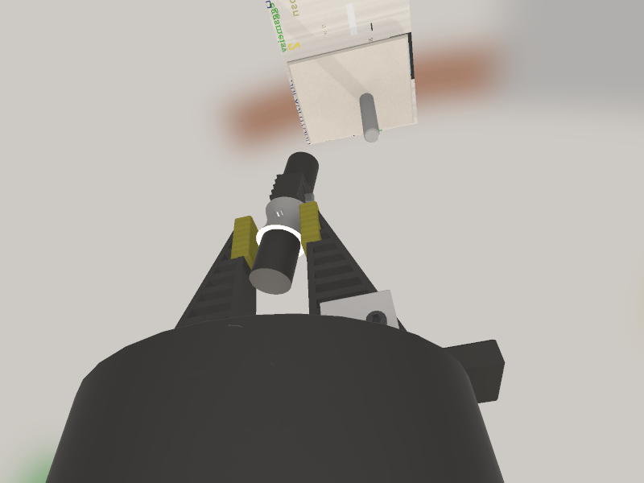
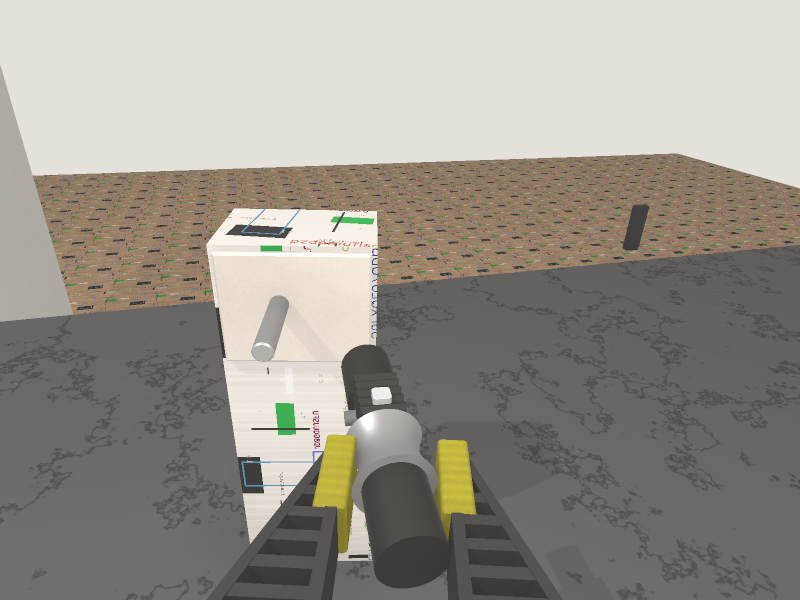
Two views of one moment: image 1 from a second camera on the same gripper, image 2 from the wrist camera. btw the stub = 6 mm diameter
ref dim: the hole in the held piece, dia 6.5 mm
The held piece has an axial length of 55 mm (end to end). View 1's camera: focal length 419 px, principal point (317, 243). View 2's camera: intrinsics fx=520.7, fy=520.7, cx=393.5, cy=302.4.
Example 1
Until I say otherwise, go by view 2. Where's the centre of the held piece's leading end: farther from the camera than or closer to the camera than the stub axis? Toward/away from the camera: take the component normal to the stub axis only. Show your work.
View 2: leading end at (365, 364), stub at (262, 353)
View 1: leading end at (303, 164), stub at (372, 136)
Let g be the gap along the axis, d the offset away from view 2's camera, and s the offset to the right in view 2
s ≈ 26.1 mm
In view 2 it looks -4.8 mm out along the axis: 0.57 g + 0.81 d - 0.13 s = -4.8
In view 1 it looks 5.5 mm out along the axis: 0.55 g - 0.82 d - 0.16 s = 5.5
Solving: g = 7.3 mm, d = -6.9 mm
Final answer: Closer
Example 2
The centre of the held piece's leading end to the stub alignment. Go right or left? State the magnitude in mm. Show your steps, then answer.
Leading end at (365, 364), stub at (262, 353)
Gap along the axis ≈ 7.3 mm
Pushed straight on, it lands at (365, 348)
Its miss has a component of 100.6 px right
Scale that way ≈ 3.85 px/mm
Offset = 100.6 / 3.85 = 26.1 mm
Final answer: Left, 26.1 mm
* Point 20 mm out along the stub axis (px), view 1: (376, 168)
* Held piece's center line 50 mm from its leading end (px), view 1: (274, 267)
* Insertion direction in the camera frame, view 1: [0.00, -0.73, 0.68]
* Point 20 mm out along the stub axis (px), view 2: (246, 401)
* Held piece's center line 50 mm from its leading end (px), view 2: (406, 534)
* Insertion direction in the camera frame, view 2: [-0.04, -0.46, 0.89]
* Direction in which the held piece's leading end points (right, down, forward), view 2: [-0.19, -0.47, 0.87]
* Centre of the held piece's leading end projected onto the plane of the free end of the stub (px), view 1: (303, 153)
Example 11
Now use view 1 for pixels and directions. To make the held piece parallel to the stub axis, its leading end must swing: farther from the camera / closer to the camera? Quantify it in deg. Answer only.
Farther, 1 degree
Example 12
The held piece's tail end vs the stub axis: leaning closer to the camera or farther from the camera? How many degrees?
Farther, 1 degree
